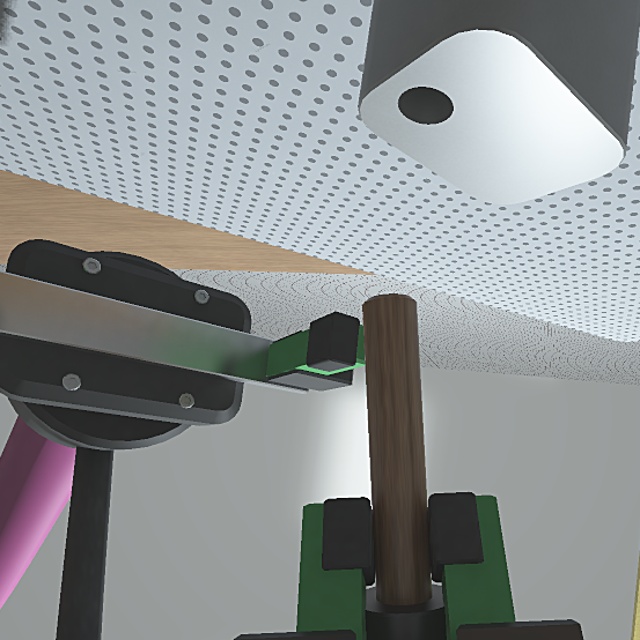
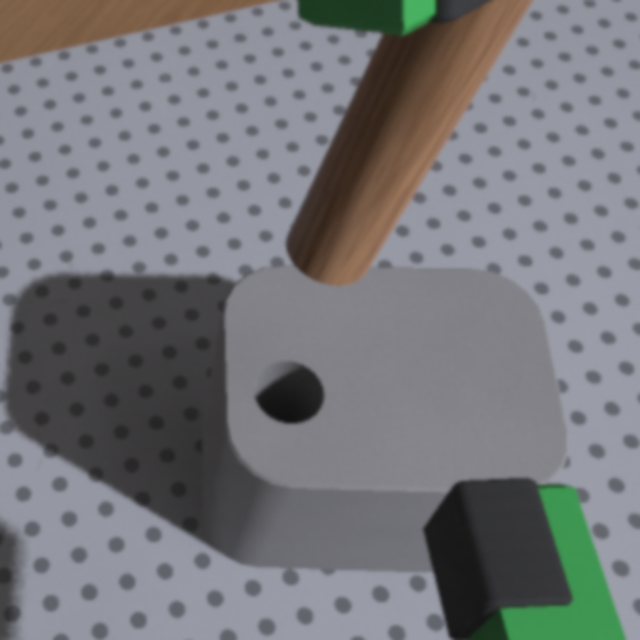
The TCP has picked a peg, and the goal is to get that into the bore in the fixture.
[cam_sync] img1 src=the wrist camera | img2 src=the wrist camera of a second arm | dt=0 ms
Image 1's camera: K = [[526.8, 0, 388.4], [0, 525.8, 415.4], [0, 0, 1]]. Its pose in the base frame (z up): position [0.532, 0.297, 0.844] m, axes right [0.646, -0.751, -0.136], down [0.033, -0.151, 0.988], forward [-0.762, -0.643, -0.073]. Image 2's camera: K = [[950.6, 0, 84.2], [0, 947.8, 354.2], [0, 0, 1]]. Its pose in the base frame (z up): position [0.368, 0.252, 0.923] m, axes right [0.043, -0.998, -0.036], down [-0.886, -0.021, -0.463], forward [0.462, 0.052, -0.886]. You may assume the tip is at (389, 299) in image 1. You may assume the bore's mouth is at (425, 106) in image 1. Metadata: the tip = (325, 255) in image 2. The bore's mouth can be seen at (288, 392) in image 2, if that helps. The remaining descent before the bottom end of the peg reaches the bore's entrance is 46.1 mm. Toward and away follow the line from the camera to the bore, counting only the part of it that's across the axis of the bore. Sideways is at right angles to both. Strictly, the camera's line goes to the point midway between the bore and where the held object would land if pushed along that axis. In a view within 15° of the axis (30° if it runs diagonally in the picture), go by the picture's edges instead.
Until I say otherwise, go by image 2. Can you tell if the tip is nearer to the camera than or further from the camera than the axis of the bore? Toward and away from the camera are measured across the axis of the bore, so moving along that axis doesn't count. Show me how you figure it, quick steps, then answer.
Image 2: tip at (325, 255), bore at (288, 392)
Image 1: tip at (389, 299), bore at (425, 106)
Let g be the gap along the axis, d the offset away from image 2's camera, and s the offset to the right in image 2
s ≈ -1.7 mm
In image 2 it looks 19.7 mm out along the axis: 0.45 g + 0.89 d + 0.01 s = 19.7
In image 1 it looks 37.4 mm out along the axis: 0.82 g - 0.29 d + 0.49 s = 37.4
Solving: g = 46.2 mm, d = -1.2 mm
=> Nearer

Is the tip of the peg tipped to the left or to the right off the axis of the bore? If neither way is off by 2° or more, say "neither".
Left

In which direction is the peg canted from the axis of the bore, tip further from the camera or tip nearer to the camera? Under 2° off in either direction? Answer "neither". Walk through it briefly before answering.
If it were straight, the peg would be seen about 35° from end-on
It's seen about 44° from end-on
Its back end leans 44 - 35 = 9° further from the camera, so its tip points nearer to the camera
=> Nearer
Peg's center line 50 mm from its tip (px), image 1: (400, 527)
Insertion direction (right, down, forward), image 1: [0.14, -0.99, 0.07]
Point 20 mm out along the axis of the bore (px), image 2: (307, 340)
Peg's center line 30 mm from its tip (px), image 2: (414, 90)
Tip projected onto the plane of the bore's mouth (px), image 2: (277, 395)
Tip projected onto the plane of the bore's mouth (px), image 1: (416, 103)

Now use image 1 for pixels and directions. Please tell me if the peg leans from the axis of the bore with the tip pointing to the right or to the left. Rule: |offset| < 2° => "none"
Left

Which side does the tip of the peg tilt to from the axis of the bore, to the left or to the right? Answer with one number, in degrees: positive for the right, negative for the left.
-11
